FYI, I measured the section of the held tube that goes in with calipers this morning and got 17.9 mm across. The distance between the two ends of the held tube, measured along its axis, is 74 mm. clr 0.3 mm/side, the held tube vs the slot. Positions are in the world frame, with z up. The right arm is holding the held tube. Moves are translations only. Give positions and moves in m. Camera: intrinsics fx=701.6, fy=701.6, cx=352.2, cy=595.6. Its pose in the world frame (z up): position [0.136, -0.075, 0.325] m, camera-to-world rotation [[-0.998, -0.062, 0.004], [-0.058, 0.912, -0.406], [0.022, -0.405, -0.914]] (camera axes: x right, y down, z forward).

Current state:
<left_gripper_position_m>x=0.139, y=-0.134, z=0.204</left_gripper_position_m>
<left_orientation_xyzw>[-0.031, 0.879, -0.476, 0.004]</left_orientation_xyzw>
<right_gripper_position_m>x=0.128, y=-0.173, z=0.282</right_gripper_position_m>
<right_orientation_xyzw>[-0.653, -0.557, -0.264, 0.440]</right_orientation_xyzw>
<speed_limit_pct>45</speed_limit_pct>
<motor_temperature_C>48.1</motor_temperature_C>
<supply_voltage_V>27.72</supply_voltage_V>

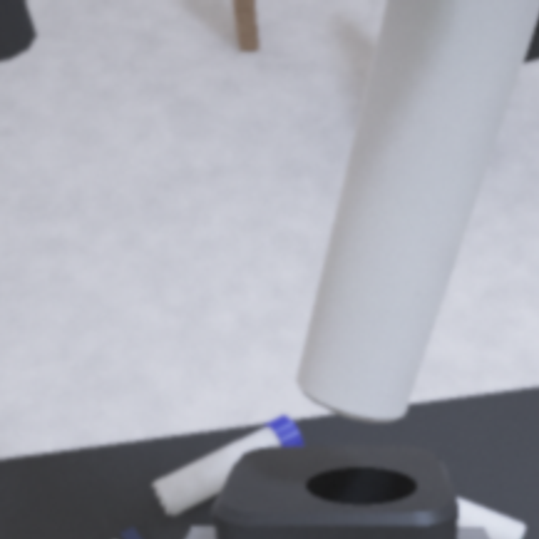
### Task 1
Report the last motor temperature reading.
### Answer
48.1 C

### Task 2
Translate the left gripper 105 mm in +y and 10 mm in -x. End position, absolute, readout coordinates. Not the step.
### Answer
x=0.129, y=-0.029, z=0.204
